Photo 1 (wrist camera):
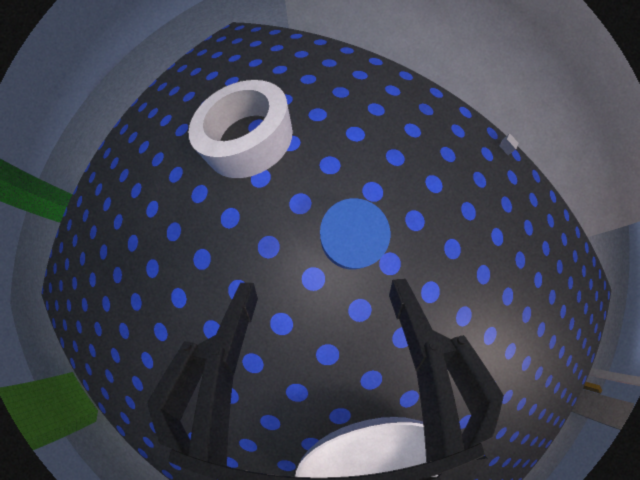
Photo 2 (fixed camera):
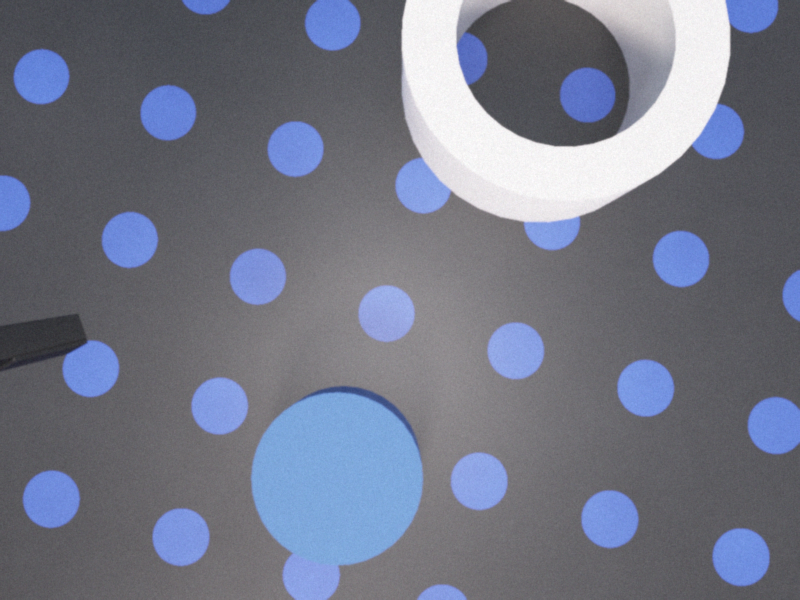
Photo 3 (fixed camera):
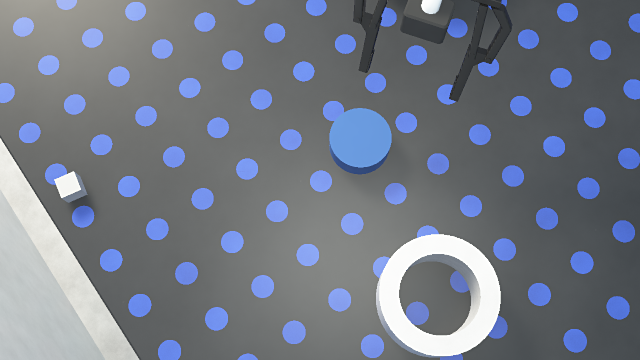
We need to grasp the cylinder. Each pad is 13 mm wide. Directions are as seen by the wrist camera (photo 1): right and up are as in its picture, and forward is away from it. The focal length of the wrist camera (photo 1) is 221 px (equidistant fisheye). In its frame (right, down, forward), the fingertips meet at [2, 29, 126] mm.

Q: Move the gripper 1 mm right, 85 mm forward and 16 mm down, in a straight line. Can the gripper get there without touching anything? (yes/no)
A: no

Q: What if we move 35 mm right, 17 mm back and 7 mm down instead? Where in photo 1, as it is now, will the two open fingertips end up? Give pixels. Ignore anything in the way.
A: [313, 312] and [452, 301]

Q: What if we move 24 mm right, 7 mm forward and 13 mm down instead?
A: [297, 308] and [419, 302]

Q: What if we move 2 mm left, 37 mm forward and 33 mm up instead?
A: [266, 236] and [373, 233]

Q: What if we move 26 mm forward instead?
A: [266, 282] and [379, 280]
